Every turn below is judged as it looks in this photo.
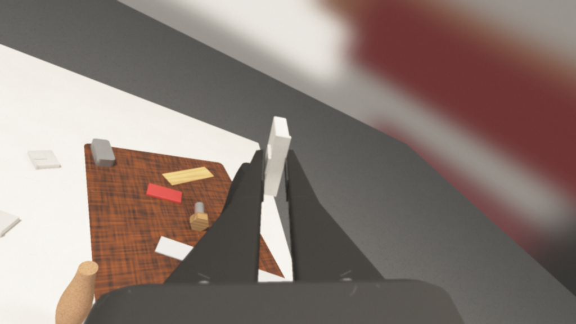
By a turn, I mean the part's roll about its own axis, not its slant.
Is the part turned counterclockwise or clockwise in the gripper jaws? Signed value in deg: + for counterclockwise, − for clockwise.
-12.1
